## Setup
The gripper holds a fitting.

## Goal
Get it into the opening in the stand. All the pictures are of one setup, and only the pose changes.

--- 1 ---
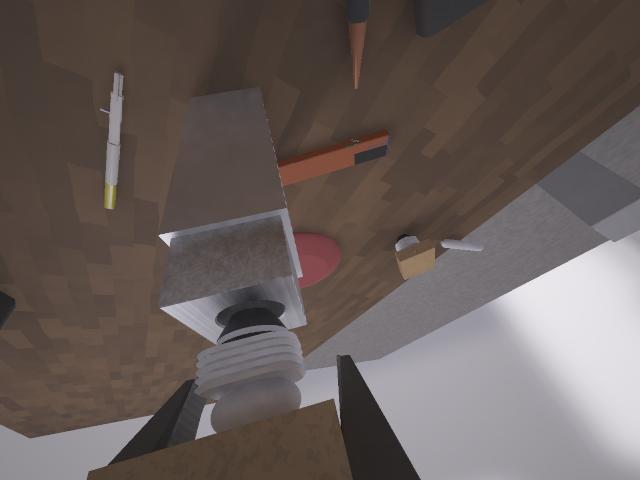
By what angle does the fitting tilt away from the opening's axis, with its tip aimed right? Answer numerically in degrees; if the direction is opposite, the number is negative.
0
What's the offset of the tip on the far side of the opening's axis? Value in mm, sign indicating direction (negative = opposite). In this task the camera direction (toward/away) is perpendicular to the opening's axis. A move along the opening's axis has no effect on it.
0.1
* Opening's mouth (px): (252, 316)
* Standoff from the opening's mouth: 0.2 mm

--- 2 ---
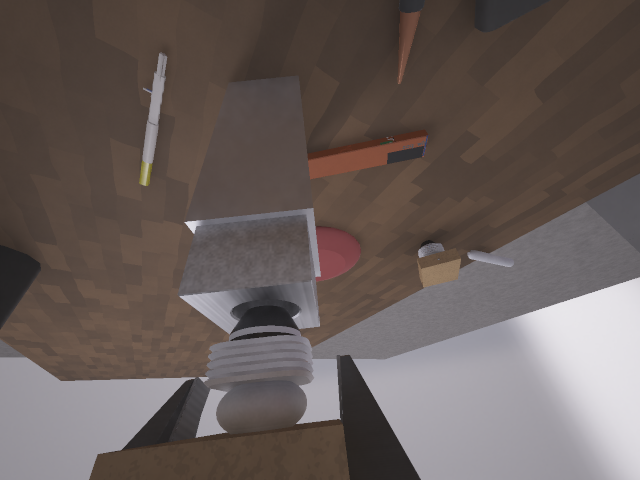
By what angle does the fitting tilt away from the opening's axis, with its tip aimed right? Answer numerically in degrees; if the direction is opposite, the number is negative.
0
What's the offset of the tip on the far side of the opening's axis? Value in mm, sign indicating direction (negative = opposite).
0.0
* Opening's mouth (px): (266, 313)
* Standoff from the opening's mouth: 0.1 mm
